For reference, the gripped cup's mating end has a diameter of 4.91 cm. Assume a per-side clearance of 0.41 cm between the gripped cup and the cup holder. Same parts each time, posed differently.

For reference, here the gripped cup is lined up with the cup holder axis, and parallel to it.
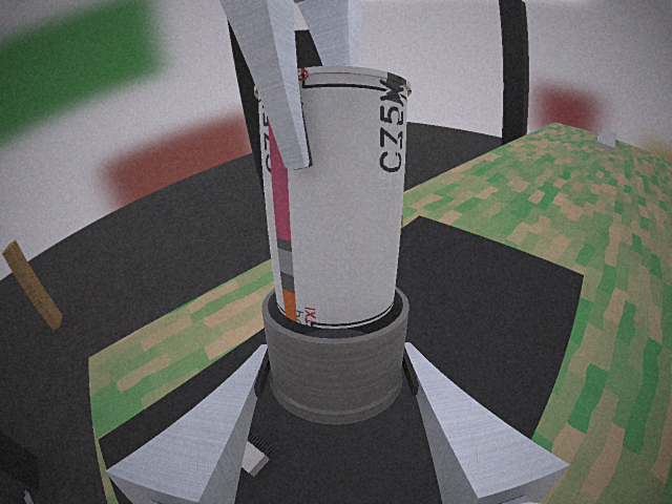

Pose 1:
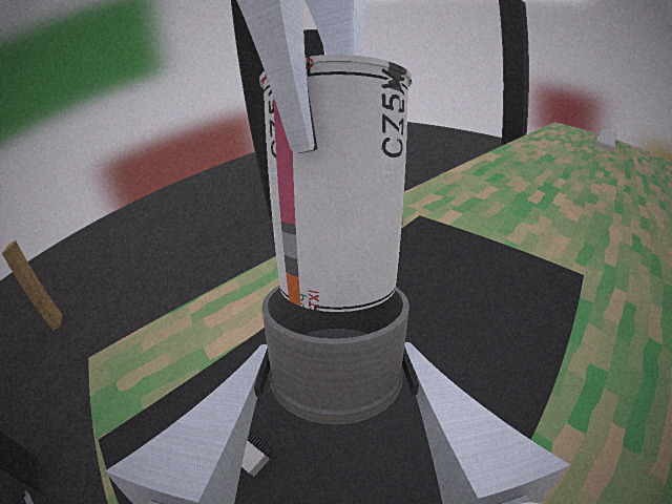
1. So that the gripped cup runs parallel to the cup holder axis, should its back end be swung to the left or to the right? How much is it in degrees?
0°
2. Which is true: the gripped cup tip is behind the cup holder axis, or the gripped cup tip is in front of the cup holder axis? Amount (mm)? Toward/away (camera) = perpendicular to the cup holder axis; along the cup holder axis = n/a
3.5 mm behind

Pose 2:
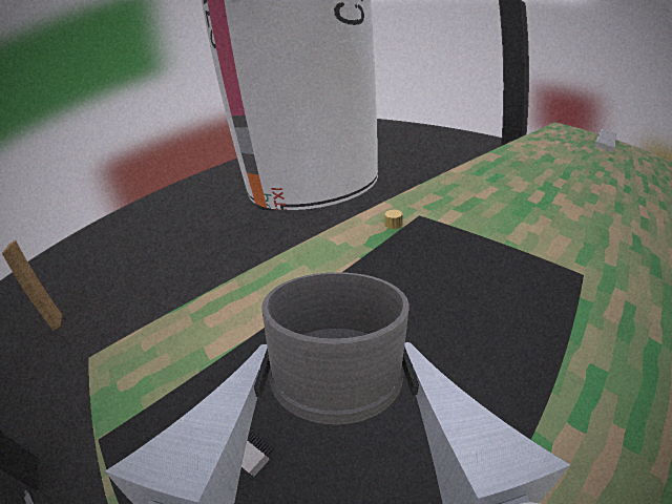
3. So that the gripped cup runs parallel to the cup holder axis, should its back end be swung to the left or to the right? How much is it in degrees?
6° right
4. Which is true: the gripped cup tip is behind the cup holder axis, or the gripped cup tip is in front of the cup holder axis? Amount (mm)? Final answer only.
0.8 mm behind

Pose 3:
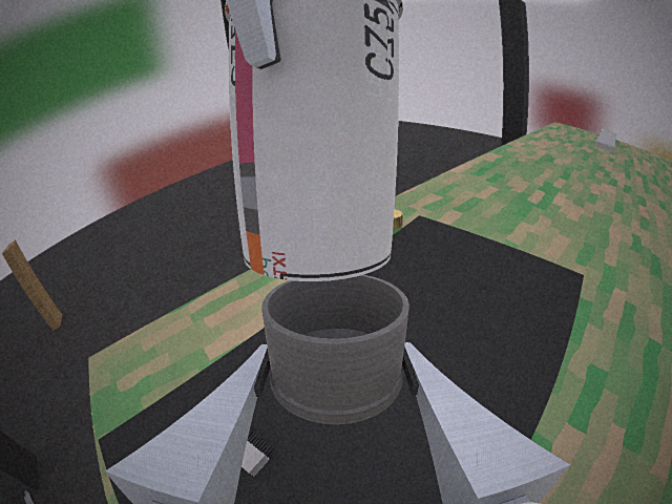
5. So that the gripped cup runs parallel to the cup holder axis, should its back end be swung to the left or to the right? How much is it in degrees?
0°
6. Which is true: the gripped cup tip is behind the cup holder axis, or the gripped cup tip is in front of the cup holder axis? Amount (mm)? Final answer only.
16.6 mm in front

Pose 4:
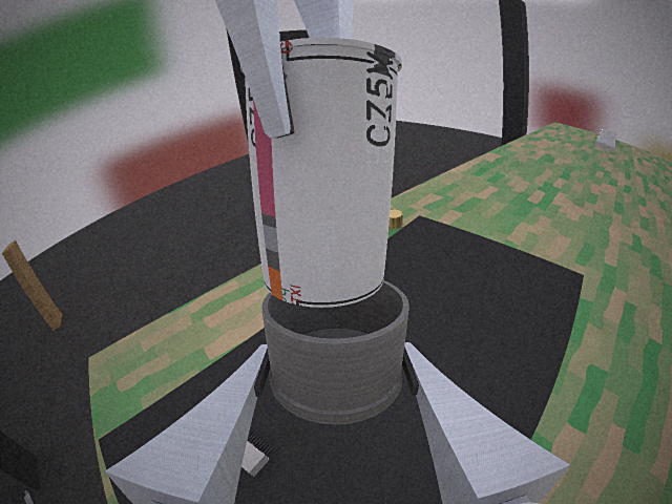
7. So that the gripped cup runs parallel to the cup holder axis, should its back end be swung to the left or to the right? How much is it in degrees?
0°
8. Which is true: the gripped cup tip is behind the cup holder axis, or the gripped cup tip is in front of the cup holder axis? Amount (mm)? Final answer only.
1.1 mm behind
